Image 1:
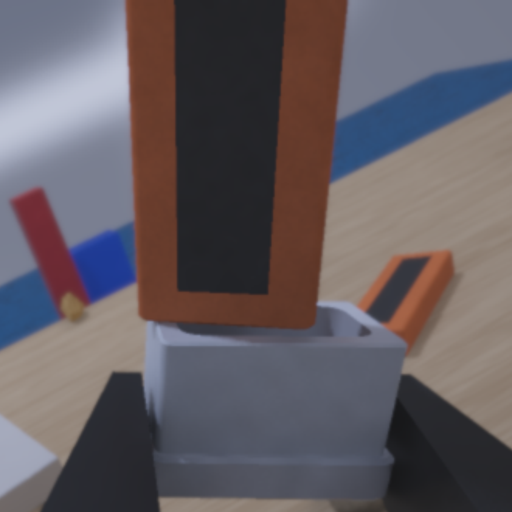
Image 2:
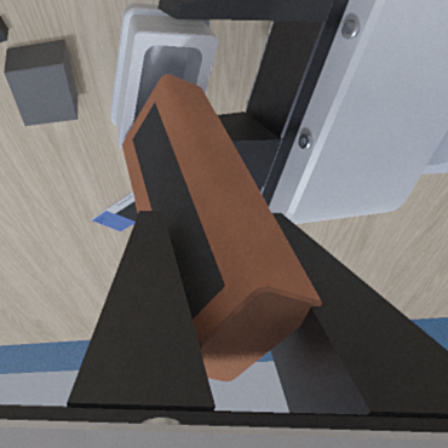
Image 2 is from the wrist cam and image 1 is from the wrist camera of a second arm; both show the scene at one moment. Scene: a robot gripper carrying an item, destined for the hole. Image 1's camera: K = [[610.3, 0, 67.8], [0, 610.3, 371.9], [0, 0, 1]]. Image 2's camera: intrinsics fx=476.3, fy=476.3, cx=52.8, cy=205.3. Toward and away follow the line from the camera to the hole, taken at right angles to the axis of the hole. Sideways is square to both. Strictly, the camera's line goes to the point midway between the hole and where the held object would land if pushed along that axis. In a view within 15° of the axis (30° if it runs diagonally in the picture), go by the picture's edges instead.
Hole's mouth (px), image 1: [265, 319]
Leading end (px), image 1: [226, 309]
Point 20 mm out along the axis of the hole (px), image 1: [283, 179]
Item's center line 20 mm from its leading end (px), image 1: [230, 170]
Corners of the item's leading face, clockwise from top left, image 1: [157, 293], [312, 299], [310, 330], [139, 320]
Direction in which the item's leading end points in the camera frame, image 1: [0.09, 0.88, 0.46]
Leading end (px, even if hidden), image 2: [160, 118]
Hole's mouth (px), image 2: [165, 97]
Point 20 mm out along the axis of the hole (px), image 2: [176, 130]
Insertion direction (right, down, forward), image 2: [0.06, -0.58, 0.81]
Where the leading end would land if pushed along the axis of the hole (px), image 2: [159, 116]
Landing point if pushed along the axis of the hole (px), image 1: [225, 318]
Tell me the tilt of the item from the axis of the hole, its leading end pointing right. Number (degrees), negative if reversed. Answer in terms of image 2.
-2
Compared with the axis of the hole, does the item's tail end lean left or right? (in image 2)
Right
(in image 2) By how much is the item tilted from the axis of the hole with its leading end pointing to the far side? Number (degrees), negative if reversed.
-7
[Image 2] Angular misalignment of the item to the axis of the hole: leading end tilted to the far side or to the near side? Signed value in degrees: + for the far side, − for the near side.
-7
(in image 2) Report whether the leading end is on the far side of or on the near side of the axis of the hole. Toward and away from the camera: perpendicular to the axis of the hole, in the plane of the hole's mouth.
Far side
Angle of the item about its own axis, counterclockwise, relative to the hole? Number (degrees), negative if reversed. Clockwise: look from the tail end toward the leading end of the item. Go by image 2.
-19
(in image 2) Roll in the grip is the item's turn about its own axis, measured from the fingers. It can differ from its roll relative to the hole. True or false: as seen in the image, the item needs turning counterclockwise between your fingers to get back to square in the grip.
True
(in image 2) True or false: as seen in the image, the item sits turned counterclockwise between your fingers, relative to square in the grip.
False
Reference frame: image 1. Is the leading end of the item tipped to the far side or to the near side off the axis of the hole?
Far side
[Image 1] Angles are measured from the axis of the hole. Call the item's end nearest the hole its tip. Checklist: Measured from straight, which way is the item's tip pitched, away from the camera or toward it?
The tip is pitched 6° away from the camera.
